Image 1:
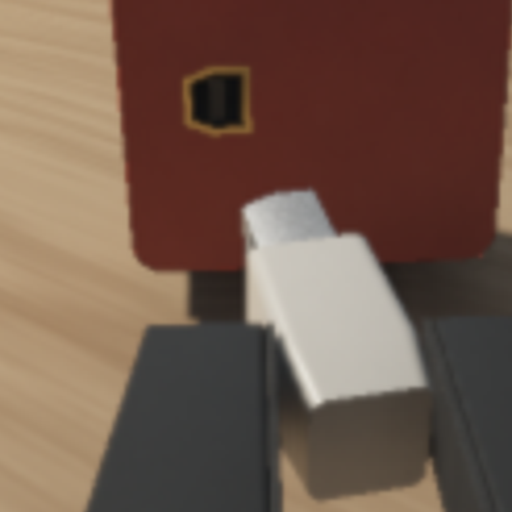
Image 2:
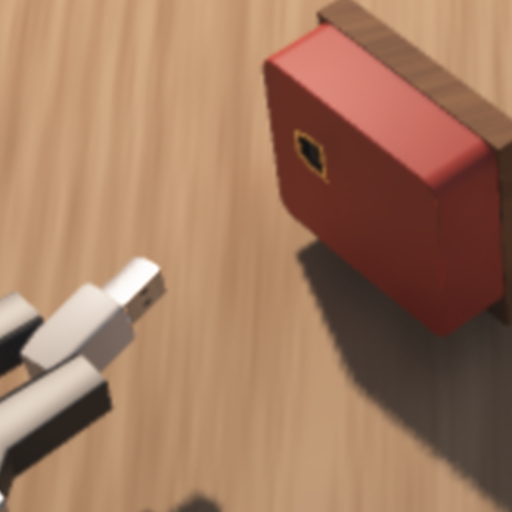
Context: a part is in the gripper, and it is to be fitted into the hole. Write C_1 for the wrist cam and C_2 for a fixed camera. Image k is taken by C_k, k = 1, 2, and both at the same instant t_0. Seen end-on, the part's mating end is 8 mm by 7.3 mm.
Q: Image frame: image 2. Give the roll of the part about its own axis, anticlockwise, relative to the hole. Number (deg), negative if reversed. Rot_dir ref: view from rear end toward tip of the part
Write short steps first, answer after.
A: Across its tip, its midline runs from [138, 264] to [164, 279]
Matched to the hole, that would run from [138, 264] to [164, 279]
So it's rolled about 0°
So: 0

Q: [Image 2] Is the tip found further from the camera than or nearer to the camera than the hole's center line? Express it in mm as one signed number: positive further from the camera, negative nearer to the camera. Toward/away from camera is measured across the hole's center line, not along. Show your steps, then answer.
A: Image 2: tip at [151, 271], hole at [310, 153]
Image 1: tip at [278, 225], hole at [217, 101]
Let g be the gap along the axis, d the offset away from image 2's camera, and s the offset downward in image 2
s ≈ 3.0 mm
In image 2 it looks 41.4 mm out along the axis: 0.92 g + 0.4 d = 41.4
In image 1 it looks 6.1 mm across the axis (right is positive): -0.61 d + 0.79 s = 6.1
Solving: g = 47.7 mm, d = -6.1 mm
So: -6.1

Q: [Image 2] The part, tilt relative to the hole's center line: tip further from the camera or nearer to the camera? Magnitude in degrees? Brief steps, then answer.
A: Tip at [151, 271]
20 mm back along its center line: [85, 335]
If it were straight, that would be at [73, 321]
The difference has a component of 0.6 px nearer to the camera
At about 1.51 px/mm, that's 0.6 / 1.51 = 0.4 mm
Its rear end leans asin(0.4 / 20) = 1° that way, so its tip points further from the camera
So: Further, 1°

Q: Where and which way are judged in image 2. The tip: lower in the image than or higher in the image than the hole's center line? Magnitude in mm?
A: Lower, 3.0 mm
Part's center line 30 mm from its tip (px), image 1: [359, 421]
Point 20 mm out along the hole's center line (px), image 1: [218, 152]
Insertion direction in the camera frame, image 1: [-0.02, -0.42, 0.91]
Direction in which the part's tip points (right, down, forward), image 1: [-0.18, -0.50, 0.85]
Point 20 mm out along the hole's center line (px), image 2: [239, 198]
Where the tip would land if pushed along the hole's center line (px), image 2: [327, 158]
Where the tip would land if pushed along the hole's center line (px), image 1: [258, 80]

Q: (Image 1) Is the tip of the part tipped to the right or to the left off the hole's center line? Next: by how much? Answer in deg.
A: Left, 9°

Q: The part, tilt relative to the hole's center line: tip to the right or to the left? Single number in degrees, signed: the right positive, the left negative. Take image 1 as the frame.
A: -9
